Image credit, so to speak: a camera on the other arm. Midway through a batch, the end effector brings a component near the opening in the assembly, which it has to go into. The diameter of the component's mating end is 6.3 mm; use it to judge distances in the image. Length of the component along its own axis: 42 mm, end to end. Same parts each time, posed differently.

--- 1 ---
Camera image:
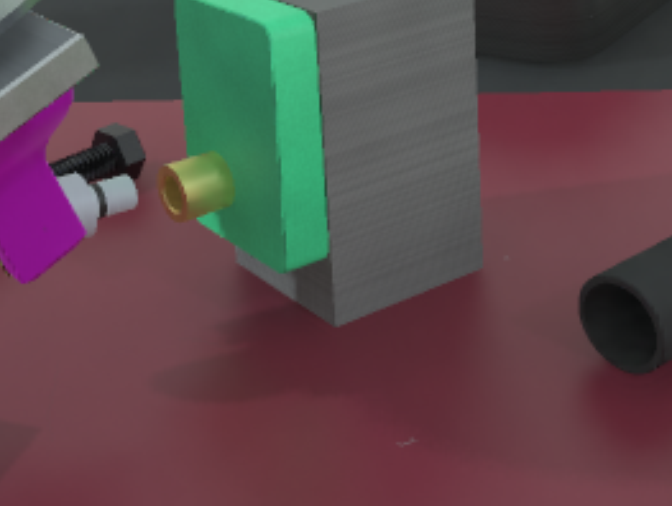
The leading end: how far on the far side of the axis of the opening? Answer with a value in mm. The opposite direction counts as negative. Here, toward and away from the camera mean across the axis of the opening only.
-5.3

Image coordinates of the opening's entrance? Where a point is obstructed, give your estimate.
(172, 194)

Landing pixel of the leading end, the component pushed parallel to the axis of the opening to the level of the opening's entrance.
(179, 175)

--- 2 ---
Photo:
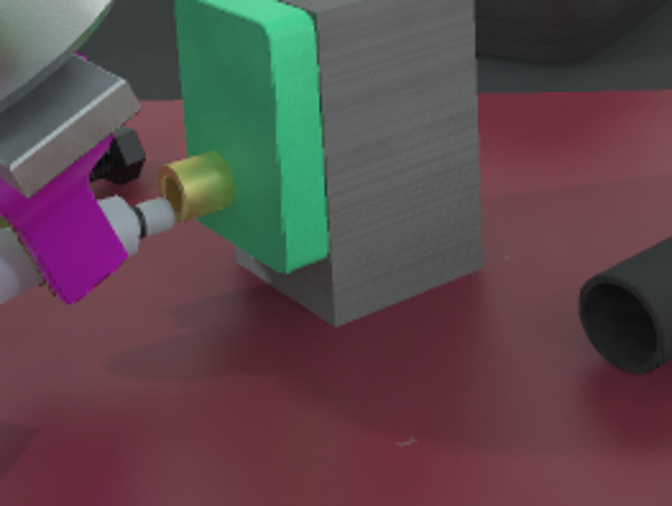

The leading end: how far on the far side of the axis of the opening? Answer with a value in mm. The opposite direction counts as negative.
4.3

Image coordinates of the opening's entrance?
(172, 194)

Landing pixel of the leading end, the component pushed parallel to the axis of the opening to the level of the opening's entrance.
(167, 212)

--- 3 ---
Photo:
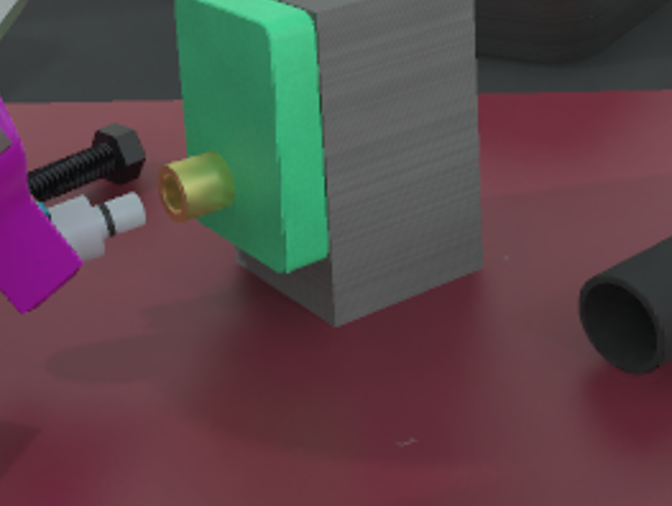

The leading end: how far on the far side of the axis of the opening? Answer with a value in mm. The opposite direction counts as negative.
1.4

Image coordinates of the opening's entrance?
(172, 194)

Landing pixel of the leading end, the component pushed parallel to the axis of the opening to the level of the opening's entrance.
(169, 198)

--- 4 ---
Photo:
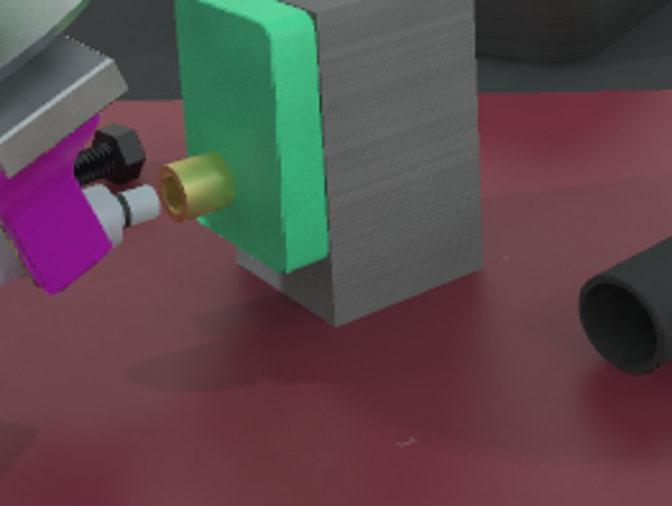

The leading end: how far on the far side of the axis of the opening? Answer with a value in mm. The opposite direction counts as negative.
0.1

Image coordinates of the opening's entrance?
(172, 194)

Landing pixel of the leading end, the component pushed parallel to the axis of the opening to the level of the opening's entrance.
(171, 194)
